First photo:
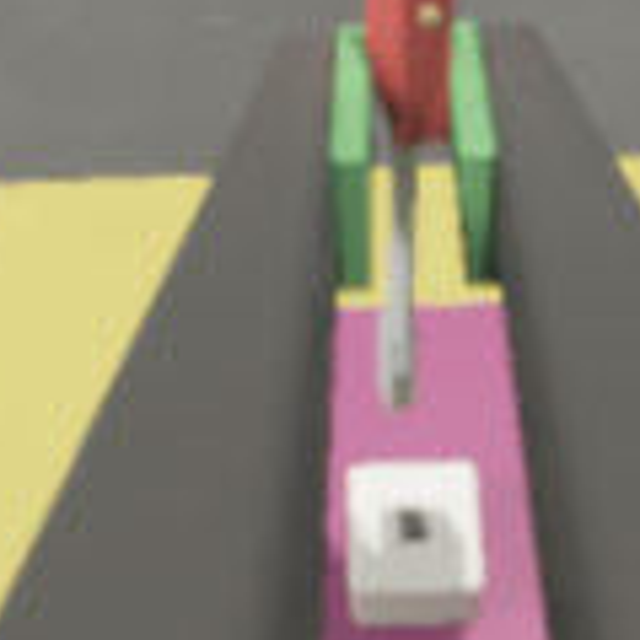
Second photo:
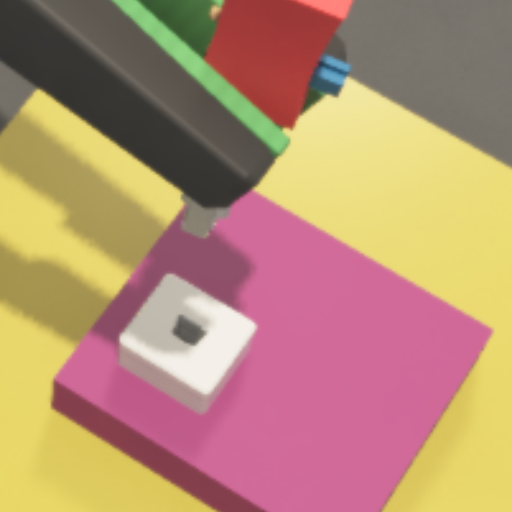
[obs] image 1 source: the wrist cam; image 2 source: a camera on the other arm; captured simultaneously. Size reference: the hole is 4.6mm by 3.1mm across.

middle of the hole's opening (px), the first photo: x=413, y=523
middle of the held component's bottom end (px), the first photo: x=397, y=395
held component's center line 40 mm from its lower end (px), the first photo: x=408, y=36
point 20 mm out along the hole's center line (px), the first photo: x=407, y=408
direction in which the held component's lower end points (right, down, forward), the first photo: [0.01, 0.81, 0.59]
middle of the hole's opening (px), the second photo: x=188, y=331
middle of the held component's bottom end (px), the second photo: x=196, y=225
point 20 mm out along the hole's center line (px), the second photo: x=203, y=258
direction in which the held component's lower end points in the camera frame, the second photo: [-0.11, 0.32, 0.94]
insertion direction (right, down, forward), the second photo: [-0.05, 0.42, 0.90]
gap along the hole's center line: 24.8 mm
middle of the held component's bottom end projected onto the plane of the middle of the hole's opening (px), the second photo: x=178, y=319
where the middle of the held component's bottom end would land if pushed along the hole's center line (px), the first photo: x=406, y=541
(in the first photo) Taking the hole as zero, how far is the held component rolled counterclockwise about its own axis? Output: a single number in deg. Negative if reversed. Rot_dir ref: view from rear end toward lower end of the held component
12
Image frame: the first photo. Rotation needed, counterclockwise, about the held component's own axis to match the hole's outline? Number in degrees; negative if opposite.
-12
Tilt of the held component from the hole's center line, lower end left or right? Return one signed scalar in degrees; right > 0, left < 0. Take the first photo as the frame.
-4
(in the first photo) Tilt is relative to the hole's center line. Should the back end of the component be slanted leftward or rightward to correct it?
It should be slanted leftward.
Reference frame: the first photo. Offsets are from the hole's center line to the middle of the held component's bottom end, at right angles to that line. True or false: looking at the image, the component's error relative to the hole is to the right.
False
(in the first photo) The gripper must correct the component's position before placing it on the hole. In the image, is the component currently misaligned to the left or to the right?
To the left
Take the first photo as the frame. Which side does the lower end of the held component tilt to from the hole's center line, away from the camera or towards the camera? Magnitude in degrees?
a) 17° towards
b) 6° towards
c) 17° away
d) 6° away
b
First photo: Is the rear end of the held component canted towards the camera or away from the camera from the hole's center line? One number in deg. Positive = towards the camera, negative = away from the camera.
-6
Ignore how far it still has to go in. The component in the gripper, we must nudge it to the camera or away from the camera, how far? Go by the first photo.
Away from the camera, 2.0 mm.
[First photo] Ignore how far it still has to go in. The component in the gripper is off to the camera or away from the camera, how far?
To the camera, 2.0 mm.
